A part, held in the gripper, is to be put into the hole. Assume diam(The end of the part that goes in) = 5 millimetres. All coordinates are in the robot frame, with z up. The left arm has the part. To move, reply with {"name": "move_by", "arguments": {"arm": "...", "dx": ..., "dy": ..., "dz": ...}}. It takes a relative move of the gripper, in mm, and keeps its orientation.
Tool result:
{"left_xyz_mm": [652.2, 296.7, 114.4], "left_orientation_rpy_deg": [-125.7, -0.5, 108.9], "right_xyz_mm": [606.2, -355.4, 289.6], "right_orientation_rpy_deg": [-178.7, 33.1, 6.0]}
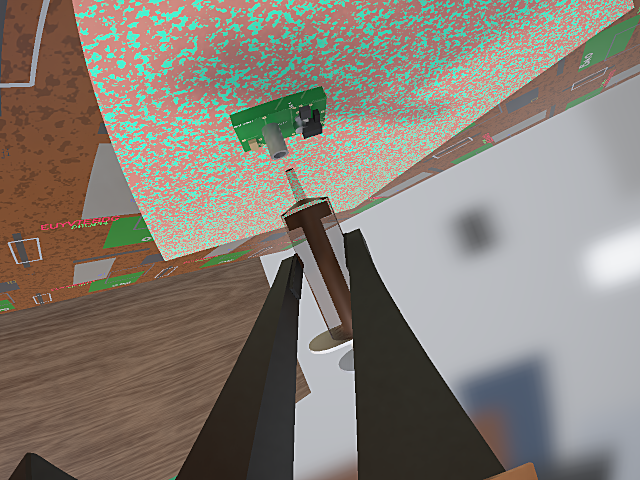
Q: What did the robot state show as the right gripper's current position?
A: [606.2, -355.4, 289.6]
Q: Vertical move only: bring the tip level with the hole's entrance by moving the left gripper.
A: {"name": "move_by", "arguments": {"arm": "left", "dx": 0.0, "dy": 0.0, "dz": -10.2}}
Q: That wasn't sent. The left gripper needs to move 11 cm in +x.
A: {"name": "move_by", "arguments": {"arm": "left", "dx": 110.0, "dy": 0.0, "dz": 0.0}}
